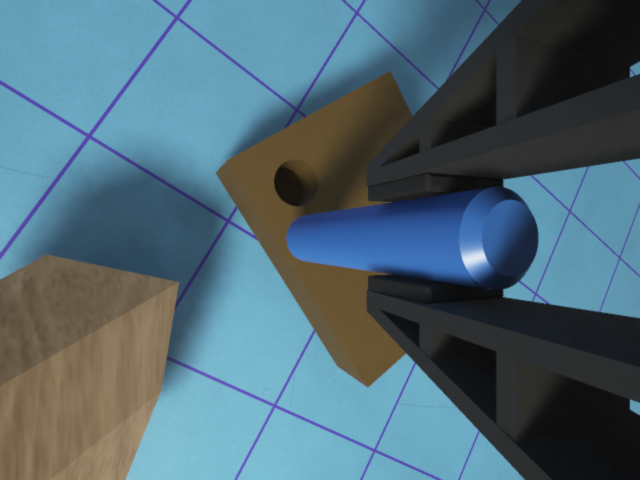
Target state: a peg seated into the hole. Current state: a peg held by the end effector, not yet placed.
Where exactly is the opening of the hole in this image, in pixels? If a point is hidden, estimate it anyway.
(296, 182)
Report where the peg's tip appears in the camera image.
(306, 238)
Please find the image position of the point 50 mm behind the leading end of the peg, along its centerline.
(443, 238)
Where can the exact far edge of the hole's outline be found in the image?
(317, 179)
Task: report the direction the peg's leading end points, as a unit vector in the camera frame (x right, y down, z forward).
[-0.40, 0.00, 0.92]
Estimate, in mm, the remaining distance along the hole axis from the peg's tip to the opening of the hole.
7 mm
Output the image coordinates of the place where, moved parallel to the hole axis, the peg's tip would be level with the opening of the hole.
(297, 238)
